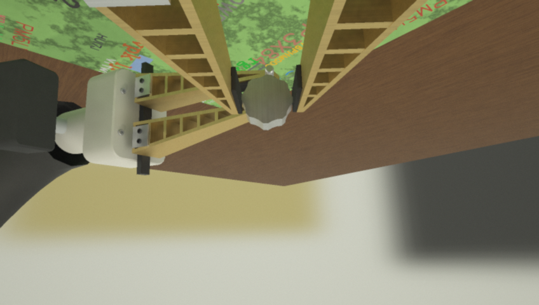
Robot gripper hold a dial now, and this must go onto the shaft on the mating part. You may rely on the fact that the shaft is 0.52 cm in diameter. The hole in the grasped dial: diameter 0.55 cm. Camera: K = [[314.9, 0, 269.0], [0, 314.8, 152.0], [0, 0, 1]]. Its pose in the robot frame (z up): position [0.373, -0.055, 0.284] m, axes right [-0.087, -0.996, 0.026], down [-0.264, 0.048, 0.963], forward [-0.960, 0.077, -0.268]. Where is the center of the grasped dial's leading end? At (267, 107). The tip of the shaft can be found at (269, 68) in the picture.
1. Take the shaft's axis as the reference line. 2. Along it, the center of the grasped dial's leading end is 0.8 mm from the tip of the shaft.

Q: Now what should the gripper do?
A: Move the dial 1.2 mm right and 23.7 mm to the far side. Then guide it straight on.

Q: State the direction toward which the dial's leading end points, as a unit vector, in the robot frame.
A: [-0.99, 0.08, -0.08]

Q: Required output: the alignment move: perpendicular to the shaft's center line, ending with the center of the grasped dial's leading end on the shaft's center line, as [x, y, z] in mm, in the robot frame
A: [1.8, -2.0, -23.6]

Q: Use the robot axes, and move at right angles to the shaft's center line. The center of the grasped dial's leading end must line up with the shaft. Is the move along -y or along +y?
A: -y

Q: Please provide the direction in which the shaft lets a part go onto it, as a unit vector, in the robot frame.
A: [-0.99, 0.09, -0.08]

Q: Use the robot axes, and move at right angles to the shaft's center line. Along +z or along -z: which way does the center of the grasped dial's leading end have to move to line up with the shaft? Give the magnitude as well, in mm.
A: -z, 23.6 mm

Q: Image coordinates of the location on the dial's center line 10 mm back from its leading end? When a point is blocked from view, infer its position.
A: (267, 100)

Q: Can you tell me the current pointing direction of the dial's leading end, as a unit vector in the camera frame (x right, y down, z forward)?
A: [0.00, 0.19, 0.98]

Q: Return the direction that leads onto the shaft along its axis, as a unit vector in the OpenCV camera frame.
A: [0.00, 0.19, 0.98]

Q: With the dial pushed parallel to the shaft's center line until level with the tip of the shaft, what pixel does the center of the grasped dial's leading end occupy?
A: (267, 107)
